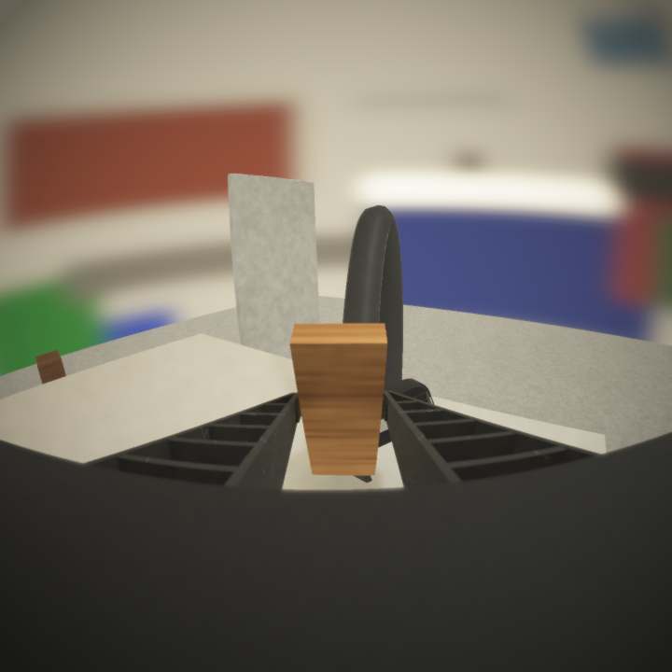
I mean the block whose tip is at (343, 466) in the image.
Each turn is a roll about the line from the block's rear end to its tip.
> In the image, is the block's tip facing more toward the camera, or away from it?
away
